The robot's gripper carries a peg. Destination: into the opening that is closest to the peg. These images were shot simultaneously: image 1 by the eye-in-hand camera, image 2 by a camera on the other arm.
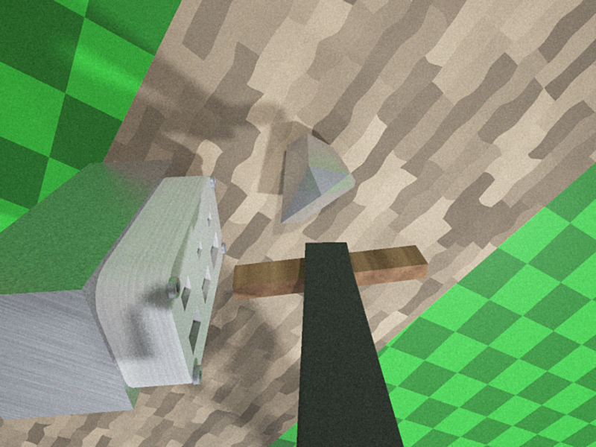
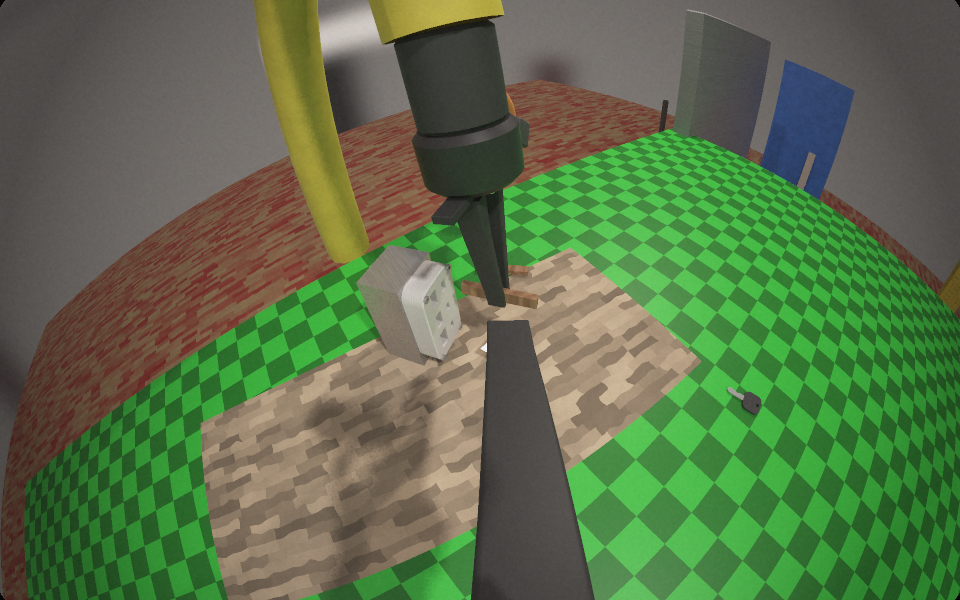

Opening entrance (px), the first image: [186, 293]
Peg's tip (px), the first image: [235, 282]
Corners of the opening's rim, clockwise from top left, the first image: [188, 275], [191, 289], [184, 311], [180, 297]
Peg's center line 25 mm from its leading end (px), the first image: [304, 274]
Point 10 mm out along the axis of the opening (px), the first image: [214, 291]
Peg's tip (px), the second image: [462, 286]
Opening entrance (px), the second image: [443, 285]
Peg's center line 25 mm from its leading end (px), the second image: [489, 292]
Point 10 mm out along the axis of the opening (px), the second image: [453, 287]
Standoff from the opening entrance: 18 mm
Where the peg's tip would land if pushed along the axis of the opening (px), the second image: [445, 282]
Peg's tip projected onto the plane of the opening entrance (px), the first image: [184, 285]

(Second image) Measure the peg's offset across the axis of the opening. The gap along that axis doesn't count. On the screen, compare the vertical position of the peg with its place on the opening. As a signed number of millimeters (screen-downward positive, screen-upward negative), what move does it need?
+3 mm

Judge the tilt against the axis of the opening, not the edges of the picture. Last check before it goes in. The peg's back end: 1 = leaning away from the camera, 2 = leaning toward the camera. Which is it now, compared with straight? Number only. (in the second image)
1

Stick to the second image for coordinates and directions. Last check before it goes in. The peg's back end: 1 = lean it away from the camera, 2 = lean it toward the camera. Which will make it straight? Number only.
2

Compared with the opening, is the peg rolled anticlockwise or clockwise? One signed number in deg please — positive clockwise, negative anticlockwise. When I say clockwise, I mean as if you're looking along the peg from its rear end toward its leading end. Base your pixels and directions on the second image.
-1
